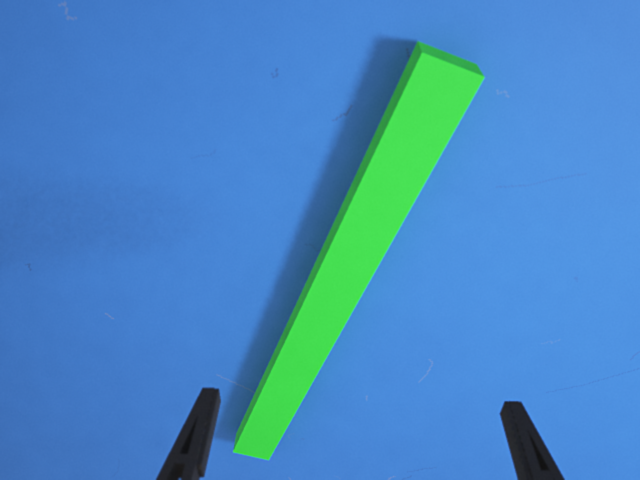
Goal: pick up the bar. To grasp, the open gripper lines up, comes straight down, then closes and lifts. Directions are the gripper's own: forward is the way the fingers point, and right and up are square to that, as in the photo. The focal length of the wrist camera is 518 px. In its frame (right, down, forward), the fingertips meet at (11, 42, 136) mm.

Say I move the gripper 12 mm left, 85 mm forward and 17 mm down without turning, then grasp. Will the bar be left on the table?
No
